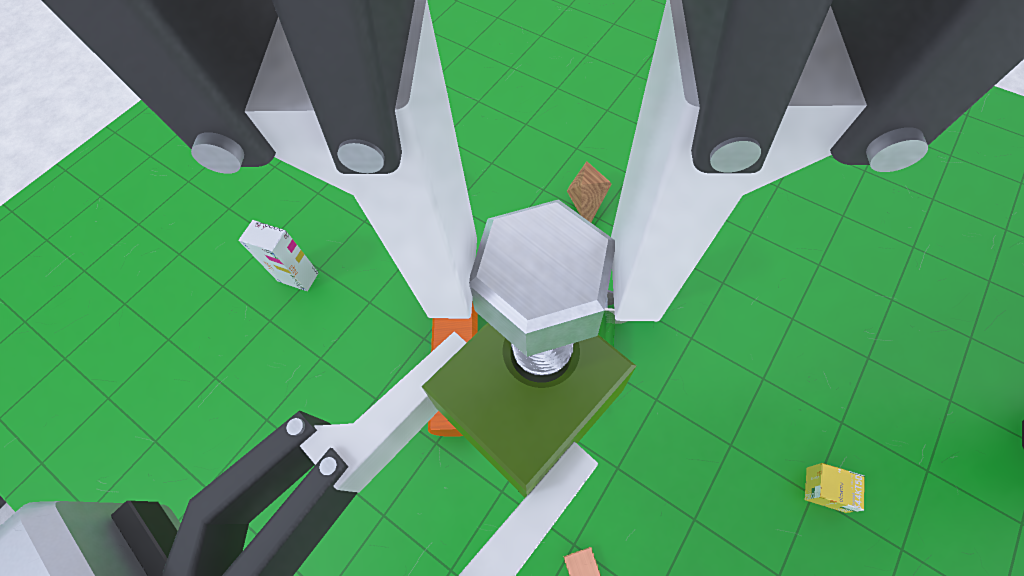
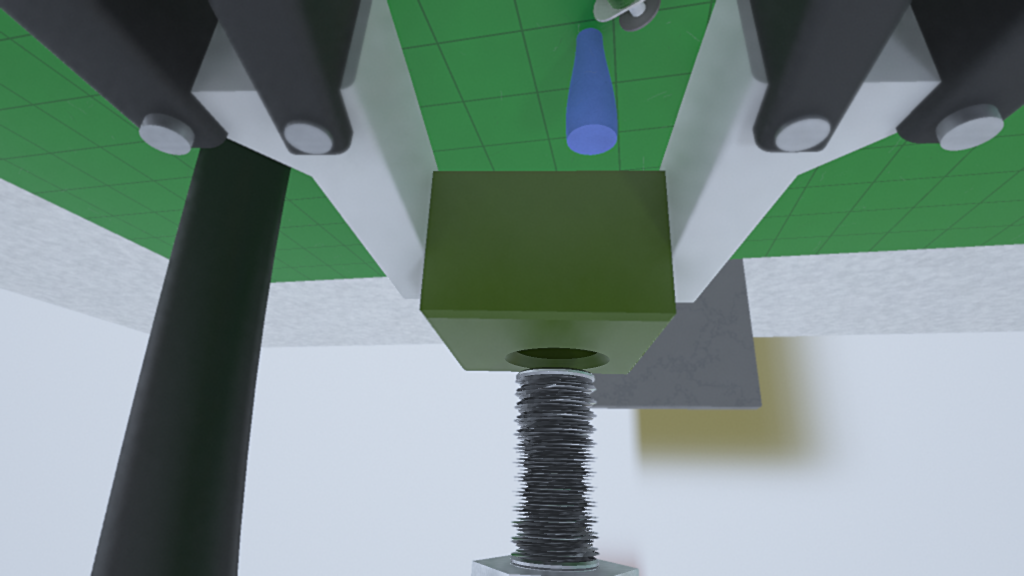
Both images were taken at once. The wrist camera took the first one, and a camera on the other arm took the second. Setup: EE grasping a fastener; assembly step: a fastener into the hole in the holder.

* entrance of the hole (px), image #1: [541, 350]
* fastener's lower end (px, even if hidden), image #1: [542, 347]
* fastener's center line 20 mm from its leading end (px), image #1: [542, 316]
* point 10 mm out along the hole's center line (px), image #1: [541, 336]
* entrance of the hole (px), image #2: [556, 360]
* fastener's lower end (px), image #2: [555, 374]
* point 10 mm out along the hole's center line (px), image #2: [556, 411]
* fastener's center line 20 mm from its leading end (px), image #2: [554, 483]
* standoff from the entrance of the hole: 3.0 mm
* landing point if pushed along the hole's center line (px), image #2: [555, 360]
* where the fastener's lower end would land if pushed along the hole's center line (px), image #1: [541, 350]
